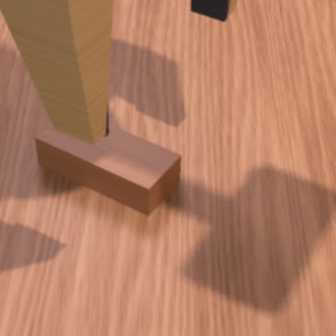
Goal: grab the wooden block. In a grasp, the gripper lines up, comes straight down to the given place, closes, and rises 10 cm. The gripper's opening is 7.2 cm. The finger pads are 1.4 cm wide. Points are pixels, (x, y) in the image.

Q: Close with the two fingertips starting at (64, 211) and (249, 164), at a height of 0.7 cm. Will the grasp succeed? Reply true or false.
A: false
